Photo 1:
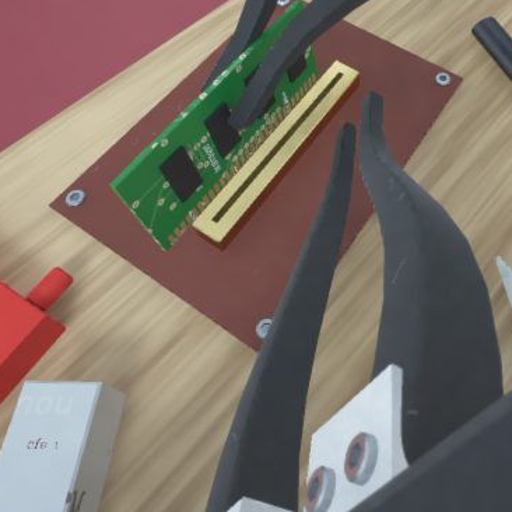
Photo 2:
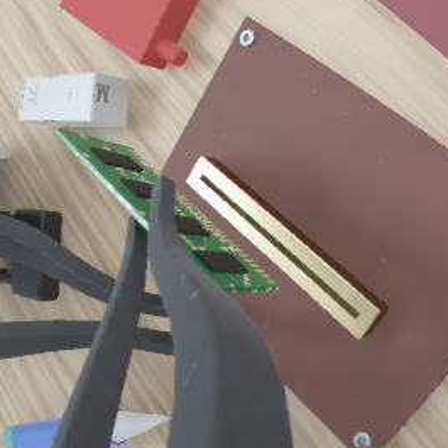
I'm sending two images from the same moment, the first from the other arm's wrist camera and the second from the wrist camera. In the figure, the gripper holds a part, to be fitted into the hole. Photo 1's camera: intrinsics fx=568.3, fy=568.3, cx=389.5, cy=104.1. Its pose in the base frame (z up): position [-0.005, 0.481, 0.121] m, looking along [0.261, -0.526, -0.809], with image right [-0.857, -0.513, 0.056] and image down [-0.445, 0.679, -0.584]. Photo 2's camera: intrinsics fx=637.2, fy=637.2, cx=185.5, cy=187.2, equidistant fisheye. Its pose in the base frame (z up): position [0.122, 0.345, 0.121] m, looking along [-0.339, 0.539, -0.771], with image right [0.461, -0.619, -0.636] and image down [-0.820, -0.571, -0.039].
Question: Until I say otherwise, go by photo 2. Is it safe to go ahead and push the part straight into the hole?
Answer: No. Tilt the part's rear end 5° toward the bottom of the picture and 3° further from the camera, pivoting on its leading end. Shift the part 8.0 mm toward the bottom of the picture and 13.8 mm nearer to the camera. Then slide it straight in.
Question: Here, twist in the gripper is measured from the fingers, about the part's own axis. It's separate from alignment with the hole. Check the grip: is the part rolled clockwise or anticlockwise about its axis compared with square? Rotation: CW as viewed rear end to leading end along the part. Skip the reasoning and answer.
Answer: anticlockwise
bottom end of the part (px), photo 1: (248, 154)
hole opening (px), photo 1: (283, 140)
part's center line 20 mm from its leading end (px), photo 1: (229, 108)
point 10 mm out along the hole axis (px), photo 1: (280, 121)
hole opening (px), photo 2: (273, 241)
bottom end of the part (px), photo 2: (198, 213)
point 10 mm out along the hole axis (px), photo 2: (253, 242)
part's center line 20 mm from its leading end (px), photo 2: (150, 205)
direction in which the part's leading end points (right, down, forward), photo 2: [0.59, 0.13, 0.80]
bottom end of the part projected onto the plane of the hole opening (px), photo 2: (232, 213)
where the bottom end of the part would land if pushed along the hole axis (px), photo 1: (256, 182)
